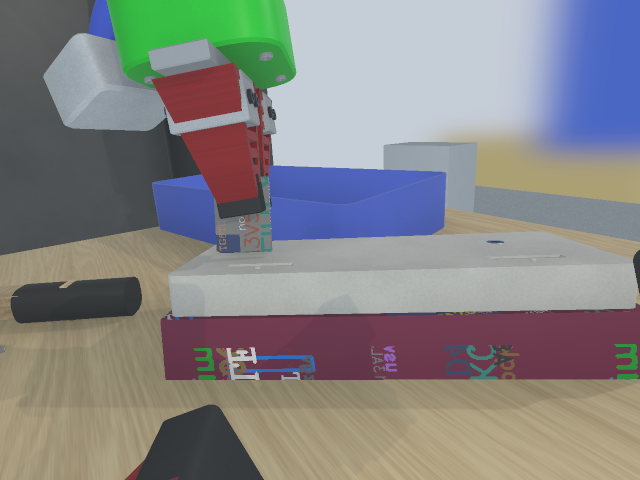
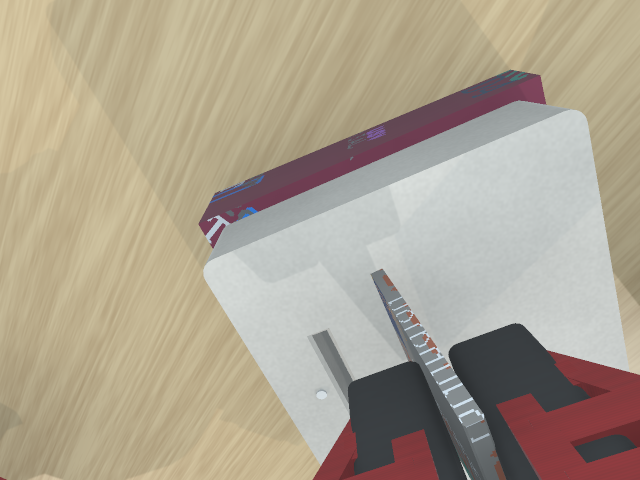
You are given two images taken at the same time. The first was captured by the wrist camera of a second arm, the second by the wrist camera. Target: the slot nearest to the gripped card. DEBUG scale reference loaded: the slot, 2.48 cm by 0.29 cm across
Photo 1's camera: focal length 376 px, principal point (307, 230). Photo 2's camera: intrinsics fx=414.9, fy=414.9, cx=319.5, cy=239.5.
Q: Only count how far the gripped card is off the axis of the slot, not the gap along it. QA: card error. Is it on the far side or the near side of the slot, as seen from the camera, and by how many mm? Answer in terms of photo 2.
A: Near side, 12 mm
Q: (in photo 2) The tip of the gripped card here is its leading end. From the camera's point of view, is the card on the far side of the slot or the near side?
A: The near side
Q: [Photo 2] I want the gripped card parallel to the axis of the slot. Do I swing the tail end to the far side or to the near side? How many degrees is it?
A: far side, 1°
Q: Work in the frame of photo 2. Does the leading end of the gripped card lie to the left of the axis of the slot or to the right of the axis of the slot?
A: right
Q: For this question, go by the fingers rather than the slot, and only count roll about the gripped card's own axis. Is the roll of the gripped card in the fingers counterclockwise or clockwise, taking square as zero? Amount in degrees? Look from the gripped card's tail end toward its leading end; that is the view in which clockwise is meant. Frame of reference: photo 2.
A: 0°
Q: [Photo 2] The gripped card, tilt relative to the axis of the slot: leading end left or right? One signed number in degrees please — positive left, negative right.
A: 7
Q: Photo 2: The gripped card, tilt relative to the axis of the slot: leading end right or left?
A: left
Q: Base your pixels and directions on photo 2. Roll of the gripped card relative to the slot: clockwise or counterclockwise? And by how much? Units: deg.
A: 0°
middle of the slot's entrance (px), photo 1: (260, 264)
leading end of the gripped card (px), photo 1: (244, 252)
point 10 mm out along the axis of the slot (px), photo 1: (258, 240)
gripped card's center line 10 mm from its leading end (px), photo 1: (243, 229)
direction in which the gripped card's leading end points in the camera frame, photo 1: [0.04, 1.00, 0.04]
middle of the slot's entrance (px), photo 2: (345, 384)
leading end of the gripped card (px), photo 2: (400, 328)
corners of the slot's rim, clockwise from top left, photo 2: (312, 337), (327, 332), (376, 426), (362, 431)
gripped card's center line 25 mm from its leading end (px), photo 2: (471, 446)
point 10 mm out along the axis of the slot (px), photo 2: (351, 427)
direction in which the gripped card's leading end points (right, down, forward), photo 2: [-0.14, -0.34, 0.93]
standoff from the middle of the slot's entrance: 2 mm
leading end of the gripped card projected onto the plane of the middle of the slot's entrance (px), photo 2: (397, 320)
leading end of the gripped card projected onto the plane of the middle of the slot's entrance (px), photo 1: (245, 257)
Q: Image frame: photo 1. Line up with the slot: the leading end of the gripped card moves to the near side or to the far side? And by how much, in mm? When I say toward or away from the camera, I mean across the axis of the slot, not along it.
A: near side, 16 mm
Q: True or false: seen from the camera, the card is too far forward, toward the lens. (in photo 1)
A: False
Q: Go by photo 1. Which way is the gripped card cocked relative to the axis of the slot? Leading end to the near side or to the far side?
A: near side
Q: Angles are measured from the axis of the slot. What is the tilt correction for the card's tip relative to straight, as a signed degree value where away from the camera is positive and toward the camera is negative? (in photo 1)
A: +7°
